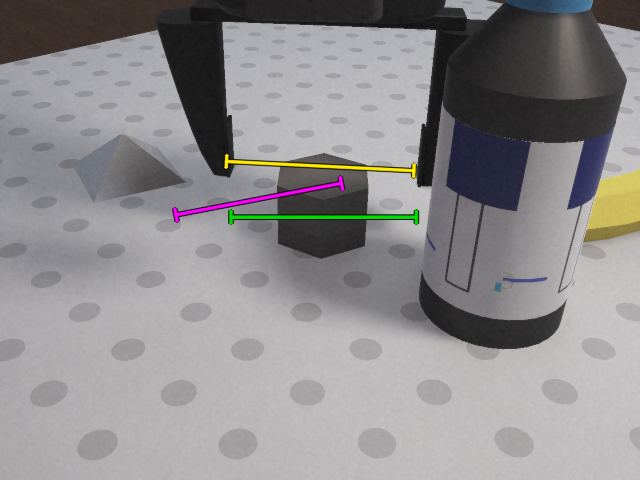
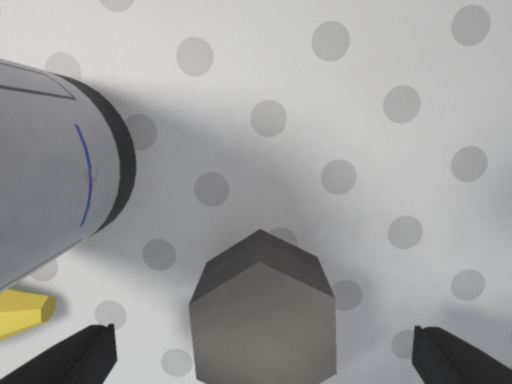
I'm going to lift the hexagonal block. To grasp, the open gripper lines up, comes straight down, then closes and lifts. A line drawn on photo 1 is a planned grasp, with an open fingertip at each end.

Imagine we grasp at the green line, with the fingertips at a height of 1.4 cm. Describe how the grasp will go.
It's held firmly, and lifts cleanly.

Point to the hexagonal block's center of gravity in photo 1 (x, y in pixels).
(322, 204)
